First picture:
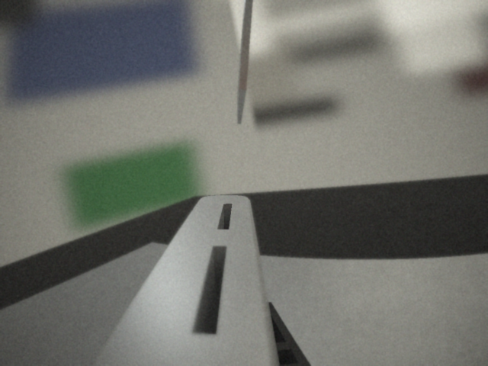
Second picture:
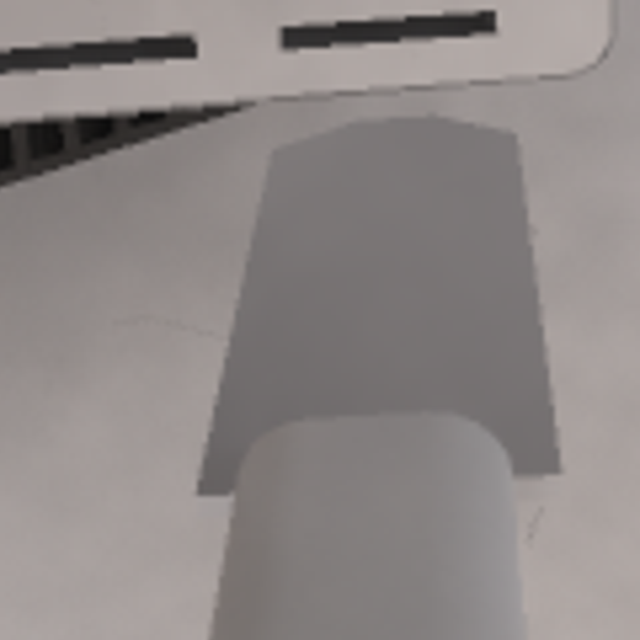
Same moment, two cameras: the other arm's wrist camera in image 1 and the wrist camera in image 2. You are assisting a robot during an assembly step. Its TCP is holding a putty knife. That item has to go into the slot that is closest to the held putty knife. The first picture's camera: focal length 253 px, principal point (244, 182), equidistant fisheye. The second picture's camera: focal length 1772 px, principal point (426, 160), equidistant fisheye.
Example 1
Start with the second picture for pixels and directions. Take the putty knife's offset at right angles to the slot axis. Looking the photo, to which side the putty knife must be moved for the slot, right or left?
Right
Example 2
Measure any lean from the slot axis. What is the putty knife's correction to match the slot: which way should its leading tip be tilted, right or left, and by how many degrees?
Left, 7 degrees
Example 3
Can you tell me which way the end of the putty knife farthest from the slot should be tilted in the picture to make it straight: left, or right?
Right
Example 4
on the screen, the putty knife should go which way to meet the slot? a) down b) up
b
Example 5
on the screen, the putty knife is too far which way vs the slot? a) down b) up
a
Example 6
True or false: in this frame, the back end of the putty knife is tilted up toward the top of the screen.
False
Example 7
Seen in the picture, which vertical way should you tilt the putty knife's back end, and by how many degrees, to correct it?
Up, 4°
